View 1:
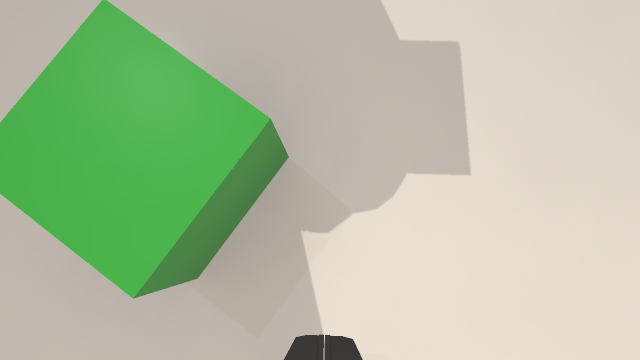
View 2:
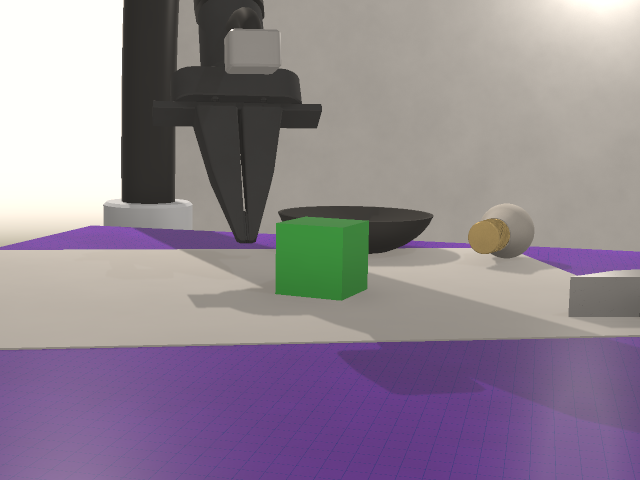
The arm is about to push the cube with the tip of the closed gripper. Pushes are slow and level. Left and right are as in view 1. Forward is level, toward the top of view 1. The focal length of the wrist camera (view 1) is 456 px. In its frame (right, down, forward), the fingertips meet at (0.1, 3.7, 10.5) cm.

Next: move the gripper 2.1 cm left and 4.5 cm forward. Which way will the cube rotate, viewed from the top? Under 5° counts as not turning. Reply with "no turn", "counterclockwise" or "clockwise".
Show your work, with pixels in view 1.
The push goes from (324, 341) to (235, 150).
In view 1, it goes mostly up.
The center of mass is at (158, 160). Projected to the push's height, it's at (151, 157).
The push's line passes right of the center of mass.
Pushing up, right of the center of mass, turns it counterclockwise.
Answer: counterclockwise

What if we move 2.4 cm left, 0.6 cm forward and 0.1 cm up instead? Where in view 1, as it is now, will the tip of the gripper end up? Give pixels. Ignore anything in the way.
(220, 315)

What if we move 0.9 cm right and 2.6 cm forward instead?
(361, 228)
